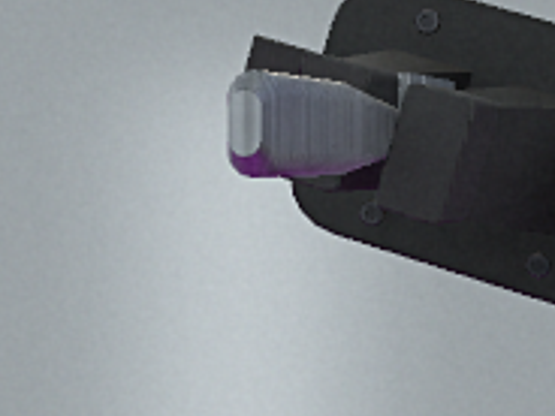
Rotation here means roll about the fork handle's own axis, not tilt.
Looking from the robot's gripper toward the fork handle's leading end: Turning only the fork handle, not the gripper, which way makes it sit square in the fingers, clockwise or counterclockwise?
Counterclockwise
